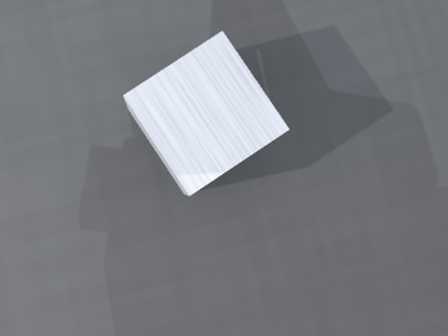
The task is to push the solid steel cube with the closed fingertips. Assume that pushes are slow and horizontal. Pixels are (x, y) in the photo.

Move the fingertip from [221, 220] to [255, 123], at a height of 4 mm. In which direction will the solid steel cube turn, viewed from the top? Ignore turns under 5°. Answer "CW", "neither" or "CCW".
CCW

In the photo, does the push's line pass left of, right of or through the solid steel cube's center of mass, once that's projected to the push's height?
Right of it

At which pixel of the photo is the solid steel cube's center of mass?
[201, 118]

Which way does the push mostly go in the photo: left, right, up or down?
up
